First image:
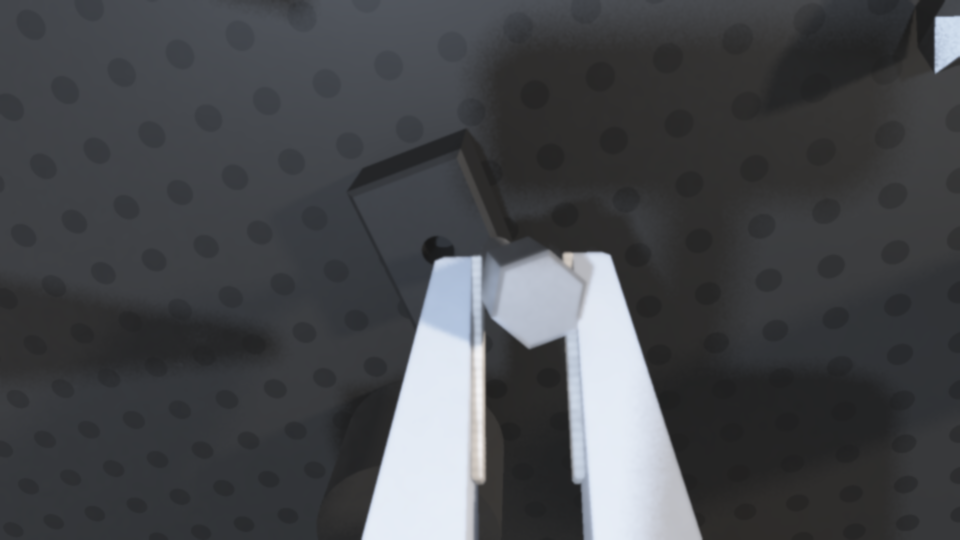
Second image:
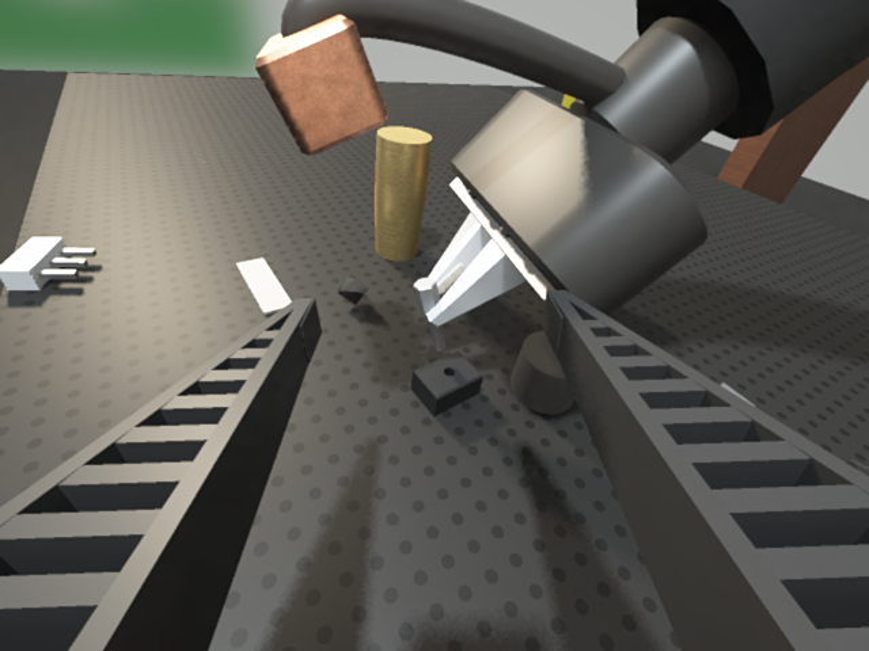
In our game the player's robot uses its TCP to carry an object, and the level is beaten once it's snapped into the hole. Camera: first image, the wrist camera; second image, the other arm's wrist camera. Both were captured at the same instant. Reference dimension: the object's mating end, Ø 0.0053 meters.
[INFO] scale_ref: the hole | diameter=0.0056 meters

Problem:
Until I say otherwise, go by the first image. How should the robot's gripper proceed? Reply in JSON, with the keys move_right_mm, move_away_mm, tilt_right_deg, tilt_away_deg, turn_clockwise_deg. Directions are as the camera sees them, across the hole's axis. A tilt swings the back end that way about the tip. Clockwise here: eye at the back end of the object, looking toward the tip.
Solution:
{"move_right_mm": -9.5, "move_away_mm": 4.6, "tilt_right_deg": -5, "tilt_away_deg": 18, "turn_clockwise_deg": 0}
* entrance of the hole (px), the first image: [438, 251]
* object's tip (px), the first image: [496, 253]
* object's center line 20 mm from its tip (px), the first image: [515, 273]
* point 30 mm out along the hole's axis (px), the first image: [413, 343]
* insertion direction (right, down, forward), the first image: [0.05, -0.42, 0.90]
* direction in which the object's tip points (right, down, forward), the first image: [-0.10, -0.14, 0.98]
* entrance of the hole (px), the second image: [449, 371]
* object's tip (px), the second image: [440, 347]
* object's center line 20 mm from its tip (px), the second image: [432, 315]
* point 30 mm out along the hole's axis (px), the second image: [458, 326]
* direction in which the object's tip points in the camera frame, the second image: [0.20, 0.79, 0.58]
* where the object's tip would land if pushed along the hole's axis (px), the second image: [438, 358]
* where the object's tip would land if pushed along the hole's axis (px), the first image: [498, 236]

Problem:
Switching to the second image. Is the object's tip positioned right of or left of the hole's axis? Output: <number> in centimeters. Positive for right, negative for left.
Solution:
-0.67

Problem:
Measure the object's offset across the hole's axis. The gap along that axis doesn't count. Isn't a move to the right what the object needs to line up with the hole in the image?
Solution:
Yes

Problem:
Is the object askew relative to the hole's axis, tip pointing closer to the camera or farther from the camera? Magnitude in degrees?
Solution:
1° closer
